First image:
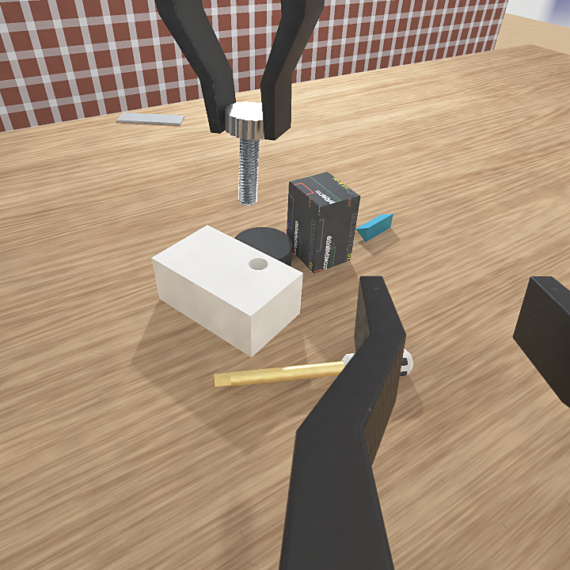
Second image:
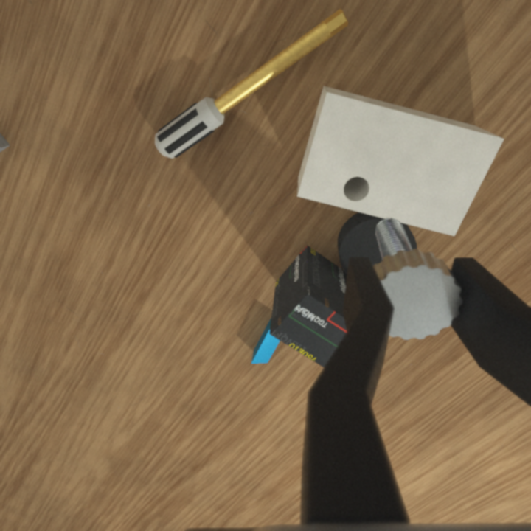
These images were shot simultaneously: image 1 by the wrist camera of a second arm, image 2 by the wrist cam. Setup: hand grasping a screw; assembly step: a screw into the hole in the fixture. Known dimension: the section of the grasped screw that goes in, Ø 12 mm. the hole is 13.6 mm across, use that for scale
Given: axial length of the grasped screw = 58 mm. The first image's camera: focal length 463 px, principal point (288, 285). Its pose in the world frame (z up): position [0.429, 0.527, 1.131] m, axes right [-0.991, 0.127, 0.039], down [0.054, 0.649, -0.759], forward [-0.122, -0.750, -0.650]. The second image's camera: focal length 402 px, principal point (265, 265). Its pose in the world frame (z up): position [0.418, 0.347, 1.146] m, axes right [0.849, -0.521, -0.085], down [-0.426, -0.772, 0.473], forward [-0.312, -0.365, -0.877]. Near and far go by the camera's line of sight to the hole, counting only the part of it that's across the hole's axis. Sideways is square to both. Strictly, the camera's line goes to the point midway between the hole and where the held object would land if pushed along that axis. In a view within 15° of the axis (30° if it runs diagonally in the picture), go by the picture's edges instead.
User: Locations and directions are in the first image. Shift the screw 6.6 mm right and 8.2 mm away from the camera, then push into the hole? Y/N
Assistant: No. That move goes the wrong way. Tilt the screw's tail end 3 degrees left, pivoting on its leading end. Shift the screw 6.6 mm right and 8.2 mm toward the camera. Then slide it straight in.
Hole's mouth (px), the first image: (258, 263)
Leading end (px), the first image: (247, 201)
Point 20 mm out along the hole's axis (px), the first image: (258, 240)
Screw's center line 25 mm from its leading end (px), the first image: (248, 165)
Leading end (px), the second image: (388, 229)
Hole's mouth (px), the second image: (356, 189)
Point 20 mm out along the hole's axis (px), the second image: (360, 201)
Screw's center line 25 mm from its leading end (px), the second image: (397, 256)
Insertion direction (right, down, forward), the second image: [0.09, -0.47, 0.88]
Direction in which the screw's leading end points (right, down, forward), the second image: [0.13, -0.49, 0.86]
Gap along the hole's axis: 44.2 mm
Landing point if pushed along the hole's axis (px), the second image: (373, 197)
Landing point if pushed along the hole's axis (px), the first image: (248, 256)
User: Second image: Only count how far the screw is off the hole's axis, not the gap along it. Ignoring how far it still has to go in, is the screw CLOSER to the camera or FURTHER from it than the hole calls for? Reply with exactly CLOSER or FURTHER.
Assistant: FURTHER
